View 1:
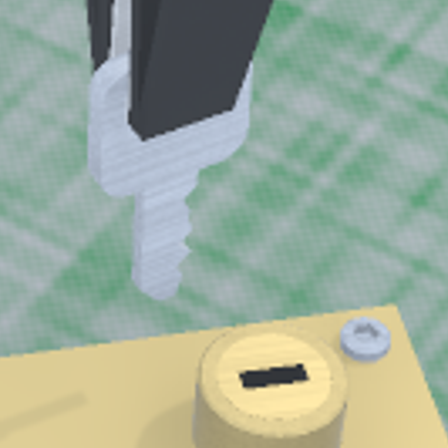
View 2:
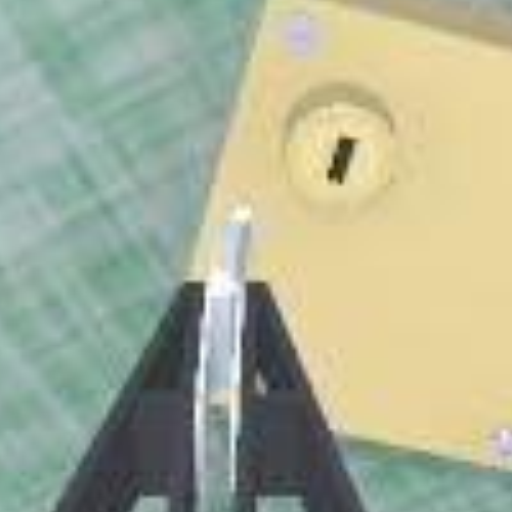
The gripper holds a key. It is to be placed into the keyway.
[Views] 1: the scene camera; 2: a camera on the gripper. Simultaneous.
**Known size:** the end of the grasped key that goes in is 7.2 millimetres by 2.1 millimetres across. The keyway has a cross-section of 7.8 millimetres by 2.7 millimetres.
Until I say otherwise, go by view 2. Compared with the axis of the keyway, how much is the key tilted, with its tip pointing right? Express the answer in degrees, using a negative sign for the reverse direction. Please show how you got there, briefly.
Tip at (245, 207)
30 mm back along its center line: (228, 306)
If it were straight, that would be at (240, 304)
The difference has a component of 12.8 px left
At about 7.36 px/mm, that's 12.8 / 7.36 = 1.7 mm
Its rear end leans asin(1.7 / 30) = 3° that way, so its tip points right
Answer: +3

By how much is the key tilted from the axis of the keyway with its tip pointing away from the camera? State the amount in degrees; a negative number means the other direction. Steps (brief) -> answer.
Tip at (245, 207)
30 mm back along its center line: (228, 306)
If it were straight, that would be at (240, 304)
The difference has a component of 2.0 px away from the camera
At about 6.41 px/mm, that's 2.0 / 6.41 = 0.3 mm
Its rear end leans asin(0.3 / 30) = 1° that way, so its tip points toward the camera
Answer: -1

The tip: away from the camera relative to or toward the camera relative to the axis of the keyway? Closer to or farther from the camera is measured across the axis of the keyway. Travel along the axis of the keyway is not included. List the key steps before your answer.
View 2: tip at (245, 207), keyway at (341, 159)
View 1: tip at (162, 292), keyway at (273, 376)
Let g be the gap along the axis, d the offset away from view 2's camera, and s the offset to the right in view 2
s ≈ -14.8 mm
In view 2 it looks 6.1 mm out along the axis: 0.41 g + 0.91 d + 0.07 s = 6.1
In view 1 it looks 8.0 mm out along the axis: 0.66 g - 0.46 d - 0.6 s = 8.0
Solving: g = 3.1 mm, d = 6.4 mm
Answer: away

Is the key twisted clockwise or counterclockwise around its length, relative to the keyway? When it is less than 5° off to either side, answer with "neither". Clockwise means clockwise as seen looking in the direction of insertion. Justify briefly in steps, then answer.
Across its tip, its midline runs from (238, 207) to (252, 207)
Matched to the keyway, that would run from (238, 205) to (251, 209)
So it's rolled about 15° counterclockwise
Answer: counterclockwise
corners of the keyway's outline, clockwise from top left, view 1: (237, 372), (303, 363), (309, 381), (243, 390)
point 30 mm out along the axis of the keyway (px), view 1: (298, 199)
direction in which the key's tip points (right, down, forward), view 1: [0.07, 0.72, 0.69]
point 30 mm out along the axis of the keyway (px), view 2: (349, 249)
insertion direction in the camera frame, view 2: [-0.02, -0.43, 0.90]
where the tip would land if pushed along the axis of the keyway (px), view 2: (245, 198)
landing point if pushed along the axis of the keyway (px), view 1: (160, 310)

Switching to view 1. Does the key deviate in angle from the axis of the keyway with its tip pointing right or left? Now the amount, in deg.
right, 2°
